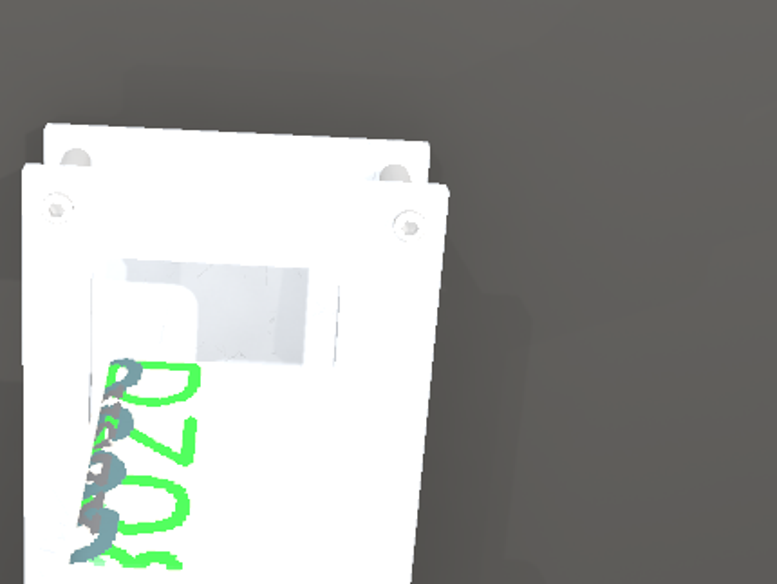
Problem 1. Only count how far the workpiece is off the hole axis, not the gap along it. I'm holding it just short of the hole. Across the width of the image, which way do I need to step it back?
To the left.
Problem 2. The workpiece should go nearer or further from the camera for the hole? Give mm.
Nearer, 4.4 mm.
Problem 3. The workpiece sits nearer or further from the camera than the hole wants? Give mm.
Further, 4.4 mm.
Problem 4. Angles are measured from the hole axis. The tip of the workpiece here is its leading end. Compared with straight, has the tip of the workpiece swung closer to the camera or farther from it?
closer
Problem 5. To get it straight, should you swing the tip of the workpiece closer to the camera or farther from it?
farther
